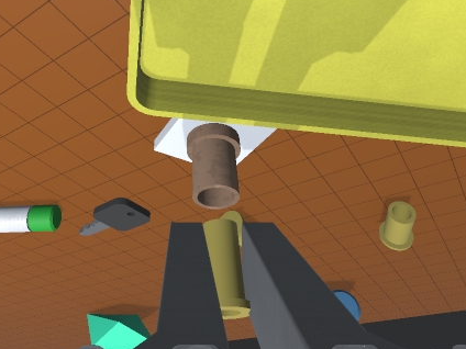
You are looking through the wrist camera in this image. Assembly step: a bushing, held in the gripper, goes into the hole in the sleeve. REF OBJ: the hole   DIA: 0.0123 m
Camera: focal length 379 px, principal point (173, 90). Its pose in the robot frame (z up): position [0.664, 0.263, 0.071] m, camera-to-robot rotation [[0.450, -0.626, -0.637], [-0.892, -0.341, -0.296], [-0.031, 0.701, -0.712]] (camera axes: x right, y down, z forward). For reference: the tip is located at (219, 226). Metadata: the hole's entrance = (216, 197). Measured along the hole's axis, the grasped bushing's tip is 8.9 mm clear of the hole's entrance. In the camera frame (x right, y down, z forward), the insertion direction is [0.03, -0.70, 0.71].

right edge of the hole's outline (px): (234, 197)
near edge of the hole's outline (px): (215, 187)
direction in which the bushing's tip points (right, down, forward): [0.00, -0.74, 0.67]
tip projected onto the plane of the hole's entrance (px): (218, 200)
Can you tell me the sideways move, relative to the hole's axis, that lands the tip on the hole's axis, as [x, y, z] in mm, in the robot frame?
[1.1, 1.5, 0.0]
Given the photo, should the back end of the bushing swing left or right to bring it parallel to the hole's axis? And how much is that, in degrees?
left, 1 degree
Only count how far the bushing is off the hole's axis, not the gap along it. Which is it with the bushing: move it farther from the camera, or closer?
Move it closer to the camera, 1.8 mm.
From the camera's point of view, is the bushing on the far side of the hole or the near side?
The far side
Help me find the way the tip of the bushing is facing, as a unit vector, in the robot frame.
[0.04, 0.05, -1.00]
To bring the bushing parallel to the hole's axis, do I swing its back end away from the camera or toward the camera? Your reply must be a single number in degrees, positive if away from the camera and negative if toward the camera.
-4
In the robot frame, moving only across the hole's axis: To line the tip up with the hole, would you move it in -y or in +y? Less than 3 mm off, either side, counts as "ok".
ok
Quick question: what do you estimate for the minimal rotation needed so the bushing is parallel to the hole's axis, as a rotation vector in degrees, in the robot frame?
[-3, 2, 0]
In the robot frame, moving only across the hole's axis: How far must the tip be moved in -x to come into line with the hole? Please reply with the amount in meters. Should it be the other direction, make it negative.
-0.0011
